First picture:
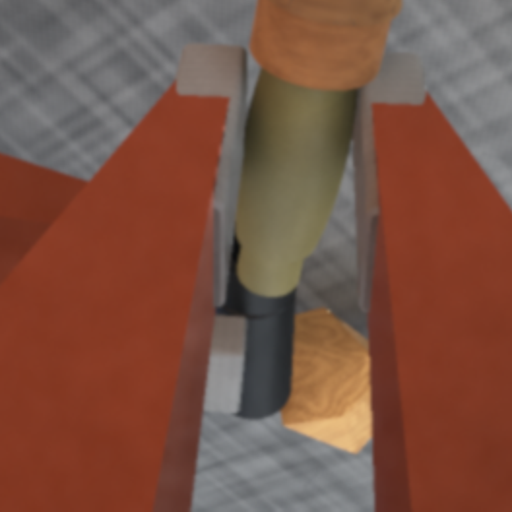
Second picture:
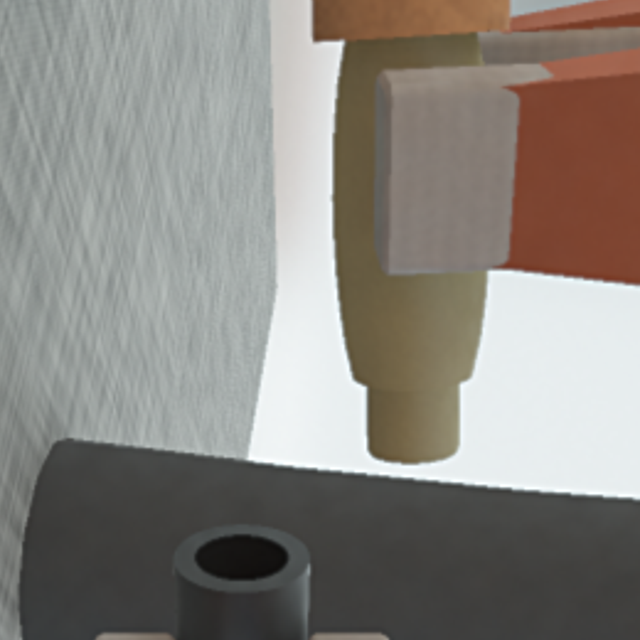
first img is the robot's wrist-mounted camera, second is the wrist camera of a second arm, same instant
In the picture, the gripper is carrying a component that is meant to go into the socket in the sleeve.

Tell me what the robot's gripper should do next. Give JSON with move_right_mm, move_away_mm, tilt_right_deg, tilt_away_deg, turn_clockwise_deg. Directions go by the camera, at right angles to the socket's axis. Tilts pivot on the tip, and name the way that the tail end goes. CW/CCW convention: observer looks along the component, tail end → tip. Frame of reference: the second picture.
{"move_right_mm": -16.6, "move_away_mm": -3.8, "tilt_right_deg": 4, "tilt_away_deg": -8, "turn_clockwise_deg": 0}
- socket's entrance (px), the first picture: [256, 246]
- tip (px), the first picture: [267, 275]
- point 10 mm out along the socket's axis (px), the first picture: [257, 200]
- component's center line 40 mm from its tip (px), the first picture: [318, 36]
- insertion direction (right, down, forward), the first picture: [-0.05, 0.86, 0.51]
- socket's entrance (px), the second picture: [241, 557]
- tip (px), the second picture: [412, 451]
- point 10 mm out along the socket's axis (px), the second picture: [241, 467]
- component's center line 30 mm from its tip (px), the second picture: [410, 127]
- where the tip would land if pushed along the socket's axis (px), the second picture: [405, 544]
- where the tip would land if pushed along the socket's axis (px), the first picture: [266, 326]
